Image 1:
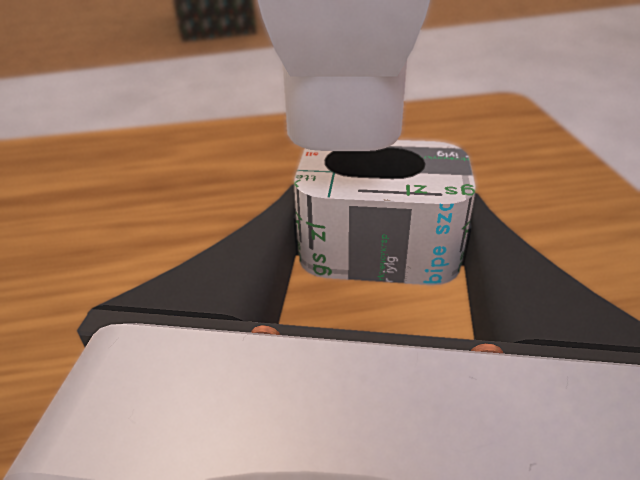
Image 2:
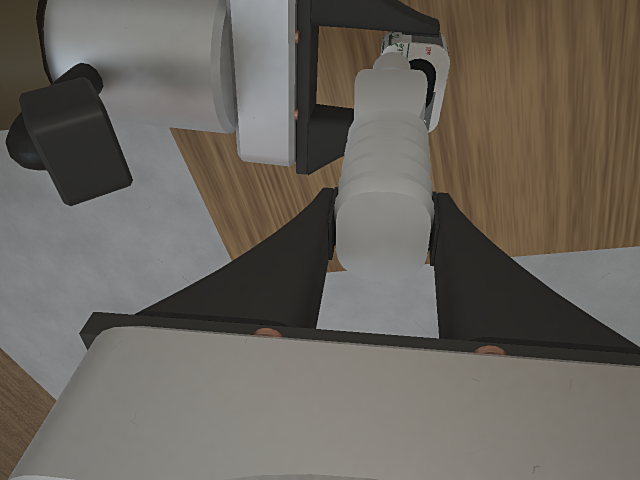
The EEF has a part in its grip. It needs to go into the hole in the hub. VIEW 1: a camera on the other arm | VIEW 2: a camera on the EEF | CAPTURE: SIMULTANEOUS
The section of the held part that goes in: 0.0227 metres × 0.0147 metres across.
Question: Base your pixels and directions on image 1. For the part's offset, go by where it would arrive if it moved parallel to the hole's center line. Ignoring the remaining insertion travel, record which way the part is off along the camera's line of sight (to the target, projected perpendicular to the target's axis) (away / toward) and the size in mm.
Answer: Toward, 10.6 mm
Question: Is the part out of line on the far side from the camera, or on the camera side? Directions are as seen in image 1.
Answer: On the camera side, 10.6 mm.
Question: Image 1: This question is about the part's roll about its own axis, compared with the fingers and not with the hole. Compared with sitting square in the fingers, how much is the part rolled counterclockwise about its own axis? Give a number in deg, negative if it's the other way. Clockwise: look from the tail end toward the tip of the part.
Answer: 0.0
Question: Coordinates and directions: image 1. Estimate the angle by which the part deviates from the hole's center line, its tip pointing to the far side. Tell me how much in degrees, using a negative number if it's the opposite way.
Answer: 0.0
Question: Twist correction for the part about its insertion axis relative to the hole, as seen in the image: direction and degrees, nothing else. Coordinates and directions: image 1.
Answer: clockwise 4.0°
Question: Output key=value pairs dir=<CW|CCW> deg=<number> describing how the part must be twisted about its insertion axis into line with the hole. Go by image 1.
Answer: dir=CW deg=4.0
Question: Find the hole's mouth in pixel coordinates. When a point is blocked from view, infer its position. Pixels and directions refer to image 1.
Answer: [374, 161]
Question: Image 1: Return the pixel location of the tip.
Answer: [343, 134]
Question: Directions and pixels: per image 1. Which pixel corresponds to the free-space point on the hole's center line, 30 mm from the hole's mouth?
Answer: [380, 23]
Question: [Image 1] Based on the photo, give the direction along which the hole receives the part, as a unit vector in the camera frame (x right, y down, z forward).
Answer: [0.02, 0.80, 0.60]
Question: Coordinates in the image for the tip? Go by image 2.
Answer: [390, 80]
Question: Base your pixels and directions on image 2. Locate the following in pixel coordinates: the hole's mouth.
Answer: [416, 86]
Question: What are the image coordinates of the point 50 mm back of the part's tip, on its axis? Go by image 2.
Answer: [387, 139]
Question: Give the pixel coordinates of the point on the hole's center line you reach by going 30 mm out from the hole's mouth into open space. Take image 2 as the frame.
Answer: [417, 117]
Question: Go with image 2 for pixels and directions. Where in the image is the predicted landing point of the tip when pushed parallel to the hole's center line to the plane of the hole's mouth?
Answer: [391, 69]
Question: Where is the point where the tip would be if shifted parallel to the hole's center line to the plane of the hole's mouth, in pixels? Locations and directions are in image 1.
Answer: [343, 185]
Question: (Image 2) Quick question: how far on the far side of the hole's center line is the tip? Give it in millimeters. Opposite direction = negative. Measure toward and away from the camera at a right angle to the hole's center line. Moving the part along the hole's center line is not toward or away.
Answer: -7.5
